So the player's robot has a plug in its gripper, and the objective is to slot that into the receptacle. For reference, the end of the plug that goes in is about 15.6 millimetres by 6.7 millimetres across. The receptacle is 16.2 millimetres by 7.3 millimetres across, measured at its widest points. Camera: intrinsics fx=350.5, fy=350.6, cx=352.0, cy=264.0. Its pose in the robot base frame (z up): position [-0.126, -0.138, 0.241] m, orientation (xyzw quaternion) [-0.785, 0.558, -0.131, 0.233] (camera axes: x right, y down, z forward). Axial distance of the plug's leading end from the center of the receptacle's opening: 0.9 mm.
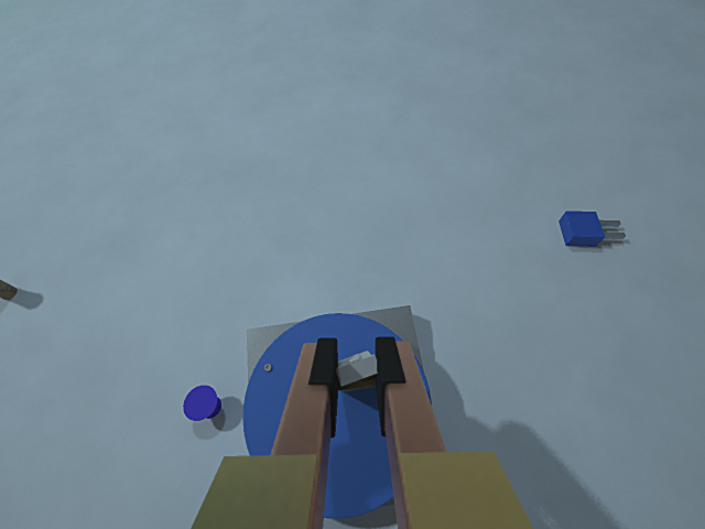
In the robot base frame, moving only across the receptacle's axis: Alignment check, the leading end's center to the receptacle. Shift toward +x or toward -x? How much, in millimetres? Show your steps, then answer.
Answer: Move to the right ≈ 0.9 mm, along [0.34, -0.94, -0.02]
Move toward the bottom of the picture ≈ 4.9 mm, along [-0.93, -0.33, -0.17]
x: 0.9 × 0.34 + 4.9 × -0.93 = -4.3 mm
Answer: -x, 4.3 mm
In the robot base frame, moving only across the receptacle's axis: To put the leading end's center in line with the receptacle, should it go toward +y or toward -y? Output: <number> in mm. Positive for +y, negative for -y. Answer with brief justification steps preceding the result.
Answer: Move to the right ≈ 0.9 mm, along [0.34, -0.94, -0.02]
Move toward the bottom of the picture ≈ 4.9 mm, along [-0.93, -0.33, -0.17]
y: 0.9 × -0.94 + 4.9 × -0.33 = -2.5 mm
Answer: -2.5
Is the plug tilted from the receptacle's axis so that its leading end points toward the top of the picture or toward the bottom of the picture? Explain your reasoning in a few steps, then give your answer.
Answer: Leading end at x=355, y=362
20 mm back along its center line: x=357, y=369
If it were straight, that would be at x=354, y=358
The difference has a component of 11.3 px toward the bottom of the picture
At about 2.48 px/mm, that's 11.3 / 2.48 = 4.6 mm
Its back end leans asin(4.6 / 20) = 13° that way, so its leading end points toward the top of the picture
Answer: up
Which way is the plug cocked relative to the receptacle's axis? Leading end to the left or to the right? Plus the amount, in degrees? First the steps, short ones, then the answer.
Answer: Leading end at x=355, y=362
20 mm back along its center line: x=357, y=369
If it were straight, that would be at x=354, y=358
The difference has a component of 3.8 px to the right
At about 2.39 px/mm, that's 3.8 / 2.39 = 1.6 mm
Its back end leans asin(1.6 / 20) = 5° that way, so its leading end points to the left
Answer: left, 5 degrees
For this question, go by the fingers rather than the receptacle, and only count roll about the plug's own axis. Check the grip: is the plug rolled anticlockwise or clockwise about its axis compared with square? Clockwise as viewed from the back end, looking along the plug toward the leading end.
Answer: anticlockwise
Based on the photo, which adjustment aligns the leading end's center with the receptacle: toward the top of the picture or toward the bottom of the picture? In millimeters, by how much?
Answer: down, 4.9 mm
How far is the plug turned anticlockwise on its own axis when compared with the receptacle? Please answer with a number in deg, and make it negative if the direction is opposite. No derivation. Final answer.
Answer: 11
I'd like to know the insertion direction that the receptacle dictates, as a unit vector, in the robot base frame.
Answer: [0.16, 0.08, -0.98]
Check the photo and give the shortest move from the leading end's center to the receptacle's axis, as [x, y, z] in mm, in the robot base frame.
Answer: [-4.3, -2.4, -0.9]
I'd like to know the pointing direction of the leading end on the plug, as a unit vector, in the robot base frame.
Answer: [0.34, 0.23, -0.91]
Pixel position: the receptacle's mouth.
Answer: x=356, y=373
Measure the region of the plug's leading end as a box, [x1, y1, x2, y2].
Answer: [337, 350, 372, 375]
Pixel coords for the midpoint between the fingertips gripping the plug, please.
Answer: x=356, y=361
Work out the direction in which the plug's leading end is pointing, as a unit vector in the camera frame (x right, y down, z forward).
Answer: [-0.05, 0.13, 0.99]
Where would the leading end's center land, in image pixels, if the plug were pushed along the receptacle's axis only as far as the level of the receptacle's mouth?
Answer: x=355, y=362
